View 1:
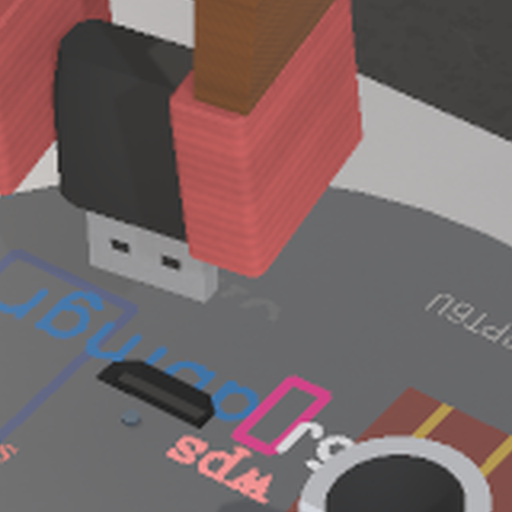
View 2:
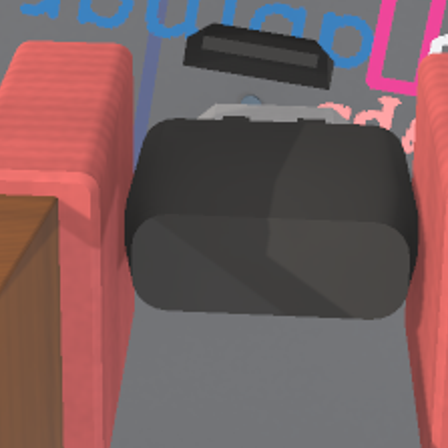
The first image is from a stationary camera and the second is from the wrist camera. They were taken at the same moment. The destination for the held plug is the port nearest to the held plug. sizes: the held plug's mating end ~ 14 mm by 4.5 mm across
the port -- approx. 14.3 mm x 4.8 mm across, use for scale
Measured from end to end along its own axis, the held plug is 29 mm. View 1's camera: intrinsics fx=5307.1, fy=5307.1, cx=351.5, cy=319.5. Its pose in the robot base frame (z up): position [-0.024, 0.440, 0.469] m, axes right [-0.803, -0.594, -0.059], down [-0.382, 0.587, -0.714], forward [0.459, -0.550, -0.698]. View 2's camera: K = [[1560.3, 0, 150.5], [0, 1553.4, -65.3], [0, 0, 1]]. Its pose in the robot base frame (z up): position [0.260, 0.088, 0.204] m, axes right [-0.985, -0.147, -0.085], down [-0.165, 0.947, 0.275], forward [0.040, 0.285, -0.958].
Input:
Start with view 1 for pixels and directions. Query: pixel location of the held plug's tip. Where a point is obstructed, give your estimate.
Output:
(158, 273)
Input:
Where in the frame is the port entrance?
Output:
(160, 390)
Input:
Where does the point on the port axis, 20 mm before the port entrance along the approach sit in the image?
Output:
(144, 256)
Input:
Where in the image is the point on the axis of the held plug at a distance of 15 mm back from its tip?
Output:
(151, 162)
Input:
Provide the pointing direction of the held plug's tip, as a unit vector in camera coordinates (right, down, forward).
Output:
[0.02, 0.76, 0.65]
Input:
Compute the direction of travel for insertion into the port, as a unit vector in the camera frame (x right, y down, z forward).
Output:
[0.06, 0.71, 0.70]
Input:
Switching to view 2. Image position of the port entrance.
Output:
(259, 54)
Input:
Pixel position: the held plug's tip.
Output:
(273, 129)
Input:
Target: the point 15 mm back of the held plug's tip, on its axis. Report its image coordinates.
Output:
(271, 192)
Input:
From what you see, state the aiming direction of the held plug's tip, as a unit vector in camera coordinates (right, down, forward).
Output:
[0.09, -0.20, 0.98]
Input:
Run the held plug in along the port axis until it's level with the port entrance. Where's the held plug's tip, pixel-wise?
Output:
(275, 55)
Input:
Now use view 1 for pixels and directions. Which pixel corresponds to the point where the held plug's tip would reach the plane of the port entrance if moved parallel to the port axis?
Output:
(172, 394)
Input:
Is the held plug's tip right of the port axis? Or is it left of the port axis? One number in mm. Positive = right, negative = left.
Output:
1.2
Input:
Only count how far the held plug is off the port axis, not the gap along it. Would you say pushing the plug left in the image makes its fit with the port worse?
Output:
No
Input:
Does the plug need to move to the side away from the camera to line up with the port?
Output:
Yes
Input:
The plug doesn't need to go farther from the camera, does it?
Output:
Yes, it does.
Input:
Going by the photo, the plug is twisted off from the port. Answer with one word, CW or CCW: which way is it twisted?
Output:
CCW
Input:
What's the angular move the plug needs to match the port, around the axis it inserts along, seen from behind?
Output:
8 degrees clockwise
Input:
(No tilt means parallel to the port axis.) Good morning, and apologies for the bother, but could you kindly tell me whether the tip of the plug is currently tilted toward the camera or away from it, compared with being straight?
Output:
Toward
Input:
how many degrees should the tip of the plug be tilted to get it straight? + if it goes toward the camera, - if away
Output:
-4°
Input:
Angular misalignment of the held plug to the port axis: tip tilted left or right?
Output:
left
